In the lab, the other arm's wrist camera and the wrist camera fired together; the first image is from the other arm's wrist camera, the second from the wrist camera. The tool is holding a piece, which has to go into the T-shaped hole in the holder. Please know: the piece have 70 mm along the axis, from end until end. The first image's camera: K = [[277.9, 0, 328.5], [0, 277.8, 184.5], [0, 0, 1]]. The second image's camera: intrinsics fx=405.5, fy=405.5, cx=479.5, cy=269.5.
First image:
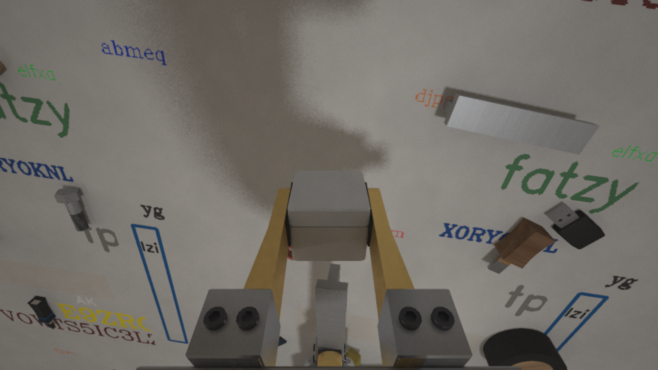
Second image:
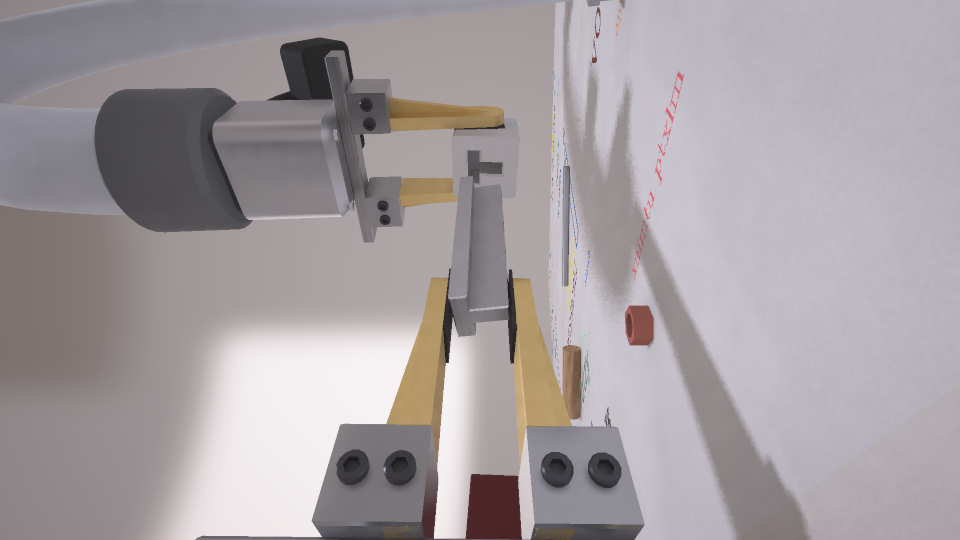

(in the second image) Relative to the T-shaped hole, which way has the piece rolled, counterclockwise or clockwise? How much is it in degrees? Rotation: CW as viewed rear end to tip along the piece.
Counterclockwise, 8 deg

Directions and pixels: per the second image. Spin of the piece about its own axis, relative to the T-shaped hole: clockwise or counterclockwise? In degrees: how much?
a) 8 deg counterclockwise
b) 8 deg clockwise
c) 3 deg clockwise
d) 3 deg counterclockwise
a

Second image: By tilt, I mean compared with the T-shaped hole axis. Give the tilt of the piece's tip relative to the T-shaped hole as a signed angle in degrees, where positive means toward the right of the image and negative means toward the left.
-3°

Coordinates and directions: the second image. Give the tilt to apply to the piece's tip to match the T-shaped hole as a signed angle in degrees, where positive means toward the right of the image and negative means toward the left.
+3°

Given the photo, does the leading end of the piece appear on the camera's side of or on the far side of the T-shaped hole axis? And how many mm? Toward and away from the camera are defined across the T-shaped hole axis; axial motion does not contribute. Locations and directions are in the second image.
Camera's side, 2.1 mm

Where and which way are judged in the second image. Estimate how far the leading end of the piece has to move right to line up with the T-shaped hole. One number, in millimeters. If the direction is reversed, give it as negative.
-0.1
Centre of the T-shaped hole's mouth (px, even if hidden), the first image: (328, 235)
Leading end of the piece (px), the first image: (333, 275)
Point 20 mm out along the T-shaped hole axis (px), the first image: (328, 267)
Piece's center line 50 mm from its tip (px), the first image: (332, 329)
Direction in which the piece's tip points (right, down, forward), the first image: [0.00, -0.83, -0.56]
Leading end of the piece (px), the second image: (482, 191)
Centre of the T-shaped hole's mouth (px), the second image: (484, 168)
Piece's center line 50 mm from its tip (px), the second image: (481, 269)
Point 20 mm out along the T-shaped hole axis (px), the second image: (482, 189)
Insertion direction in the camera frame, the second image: [0.06, -0.63, 0.78]
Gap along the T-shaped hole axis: 26.3 mm
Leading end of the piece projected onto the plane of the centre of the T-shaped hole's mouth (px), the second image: (485, 164)
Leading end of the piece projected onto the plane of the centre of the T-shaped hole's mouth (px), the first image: (333, 235)
